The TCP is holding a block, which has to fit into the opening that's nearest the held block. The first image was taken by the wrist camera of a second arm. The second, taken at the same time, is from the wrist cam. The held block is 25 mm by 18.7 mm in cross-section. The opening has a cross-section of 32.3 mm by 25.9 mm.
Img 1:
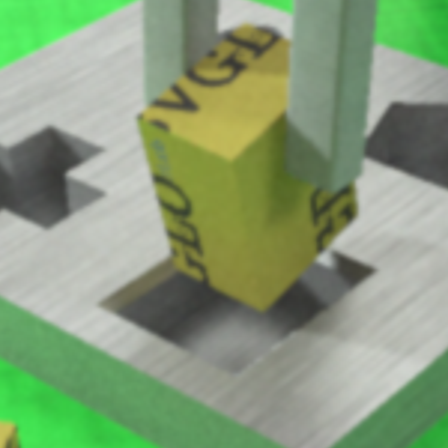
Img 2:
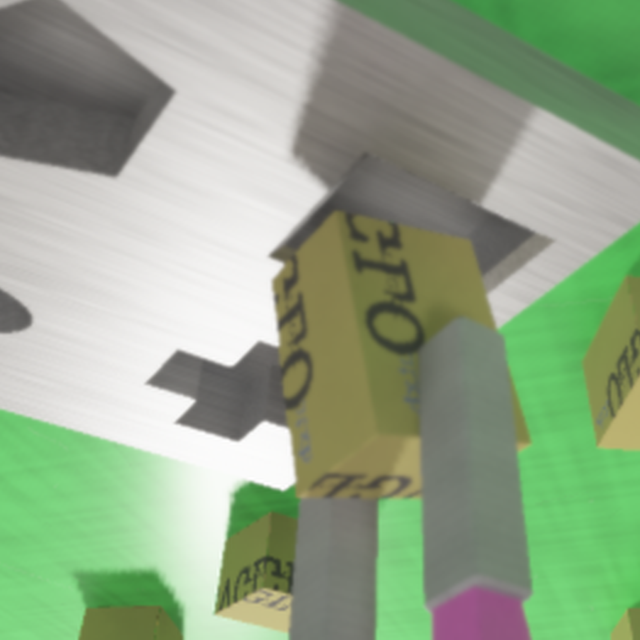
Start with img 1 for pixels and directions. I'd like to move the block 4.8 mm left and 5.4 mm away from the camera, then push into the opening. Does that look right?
Not yet. That move goes the wrong way. Swing the block's back end 7 degrees right and 11 degrees away from the camera, pivoting on its leading end. Shift the block 4.8 mm left and 5.4 mm toward the camera. Then push it straight in.
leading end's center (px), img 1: (267, 242)
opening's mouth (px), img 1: (238, 287)
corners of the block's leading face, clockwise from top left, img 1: (175, 267), (271, 176), (359, 216), (262, 313)
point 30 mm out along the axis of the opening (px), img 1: (234, 120)
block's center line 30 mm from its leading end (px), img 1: (240, 95)
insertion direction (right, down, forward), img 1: [0.02, 0.74, 0.67]
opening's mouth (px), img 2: (409, 248)
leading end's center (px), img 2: (371, 258)
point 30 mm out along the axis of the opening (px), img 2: (411, 431)
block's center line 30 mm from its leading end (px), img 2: (414, 459)
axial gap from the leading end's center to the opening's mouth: 5.0 mm
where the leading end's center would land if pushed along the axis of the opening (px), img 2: (372, 232)
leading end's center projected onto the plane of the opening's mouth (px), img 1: (267, 267)
